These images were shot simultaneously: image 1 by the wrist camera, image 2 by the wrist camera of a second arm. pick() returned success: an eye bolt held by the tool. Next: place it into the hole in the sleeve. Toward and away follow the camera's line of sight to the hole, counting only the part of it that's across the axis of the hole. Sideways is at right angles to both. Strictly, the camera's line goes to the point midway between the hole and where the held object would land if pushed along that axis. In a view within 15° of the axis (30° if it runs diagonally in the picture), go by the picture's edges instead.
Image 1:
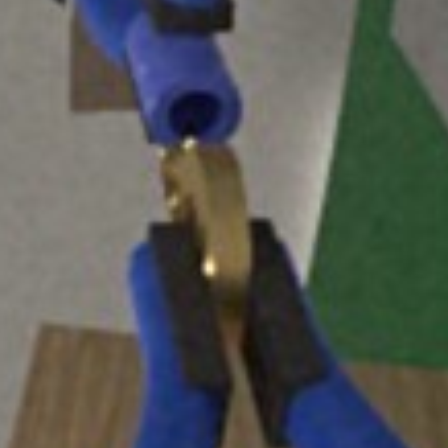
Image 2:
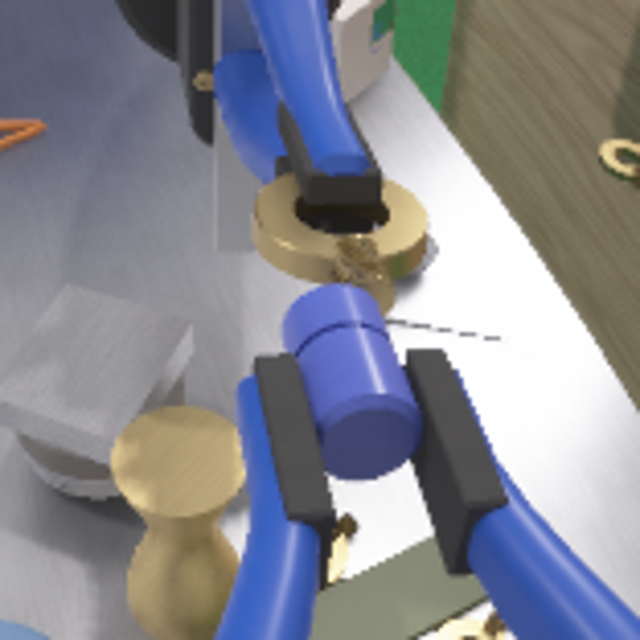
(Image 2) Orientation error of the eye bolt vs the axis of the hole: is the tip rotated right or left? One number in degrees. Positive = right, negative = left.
-1
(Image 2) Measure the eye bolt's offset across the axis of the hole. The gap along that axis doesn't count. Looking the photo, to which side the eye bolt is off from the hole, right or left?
Right
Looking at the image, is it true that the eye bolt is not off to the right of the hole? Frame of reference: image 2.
No
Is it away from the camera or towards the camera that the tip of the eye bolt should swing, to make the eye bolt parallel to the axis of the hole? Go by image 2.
towards
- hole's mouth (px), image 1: [196, 115]
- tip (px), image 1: [187, 162]
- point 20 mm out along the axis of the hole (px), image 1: [225, 199]
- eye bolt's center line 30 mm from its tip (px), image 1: [220, 304]
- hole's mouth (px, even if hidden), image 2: [331, 325]
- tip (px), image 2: [369, 302]
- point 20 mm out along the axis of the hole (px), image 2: [305, 247]
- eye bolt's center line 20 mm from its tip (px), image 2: [340, 223]
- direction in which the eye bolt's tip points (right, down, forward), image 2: [0.05, 0.67, -0.74]
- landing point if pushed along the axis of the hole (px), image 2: [373, 315]
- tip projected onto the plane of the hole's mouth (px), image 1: [183, 150]
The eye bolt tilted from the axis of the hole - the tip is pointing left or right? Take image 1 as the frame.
right
